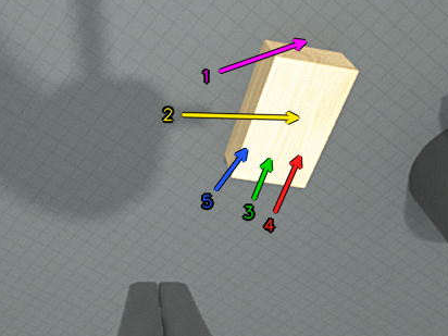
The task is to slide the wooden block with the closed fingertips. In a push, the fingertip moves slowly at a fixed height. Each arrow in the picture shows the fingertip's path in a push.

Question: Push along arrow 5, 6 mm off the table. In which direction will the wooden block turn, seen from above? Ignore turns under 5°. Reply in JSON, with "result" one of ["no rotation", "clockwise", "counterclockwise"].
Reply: {"result": "no rotation"}
